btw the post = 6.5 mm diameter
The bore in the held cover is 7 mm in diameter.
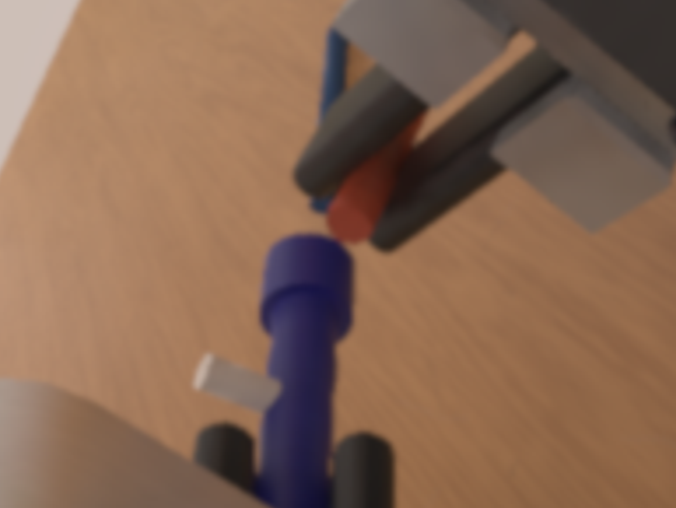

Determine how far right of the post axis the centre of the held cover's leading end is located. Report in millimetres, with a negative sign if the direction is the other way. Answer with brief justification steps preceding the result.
Leading end at (310, 265), post at (348, 225)
Gap along the axis ≈ 9.2 mm
Pushed straight on, it lands at (332, 222)
Its miss has a component of 15.6 px left
Scale that way ≈ 7.4 px/mm
Offset = 15.6 / 7.4 = 2.1 mm
Answer: -2.1
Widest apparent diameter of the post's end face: 48 px
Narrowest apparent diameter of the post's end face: 35 px
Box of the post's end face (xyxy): [325, 206, 371, 244]
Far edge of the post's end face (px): (340, 241)
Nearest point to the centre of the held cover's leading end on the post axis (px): (326, 268)
